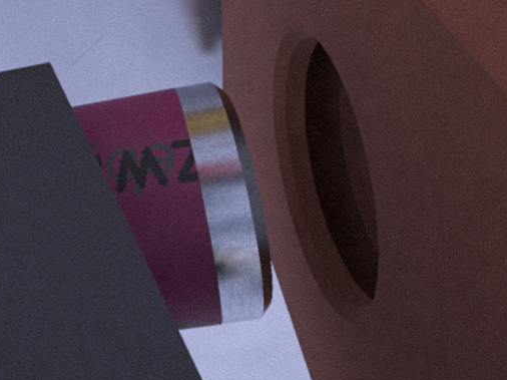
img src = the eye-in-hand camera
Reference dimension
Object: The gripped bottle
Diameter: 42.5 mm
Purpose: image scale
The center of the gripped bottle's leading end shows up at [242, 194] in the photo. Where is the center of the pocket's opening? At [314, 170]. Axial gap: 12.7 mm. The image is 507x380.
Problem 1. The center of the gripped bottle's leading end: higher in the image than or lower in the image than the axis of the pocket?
lower
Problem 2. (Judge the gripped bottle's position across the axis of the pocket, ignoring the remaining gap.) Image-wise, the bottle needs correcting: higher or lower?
Higher
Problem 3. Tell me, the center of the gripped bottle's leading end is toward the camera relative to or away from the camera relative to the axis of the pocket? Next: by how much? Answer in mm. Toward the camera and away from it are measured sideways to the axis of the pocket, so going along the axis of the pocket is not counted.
1.9 mm away
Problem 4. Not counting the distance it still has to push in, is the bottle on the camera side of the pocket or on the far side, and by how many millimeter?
On the far side, 1.9 mm.
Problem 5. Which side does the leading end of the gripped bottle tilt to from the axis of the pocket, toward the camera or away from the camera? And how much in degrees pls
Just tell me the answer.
2° toward
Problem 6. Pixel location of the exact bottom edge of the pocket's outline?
[342, 307]
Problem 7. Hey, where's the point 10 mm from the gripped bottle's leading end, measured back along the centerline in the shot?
[187, 203]
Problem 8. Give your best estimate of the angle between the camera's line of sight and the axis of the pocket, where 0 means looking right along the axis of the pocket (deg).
74
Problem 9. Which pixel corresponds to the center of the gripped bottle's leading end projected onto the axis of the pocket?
[241, 179]
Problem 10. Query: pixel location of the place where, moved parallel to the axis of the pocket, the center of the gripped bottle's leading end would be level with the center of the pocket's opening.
[314, 185]
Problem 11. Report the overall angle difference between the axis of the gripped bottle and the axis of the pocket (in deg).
3
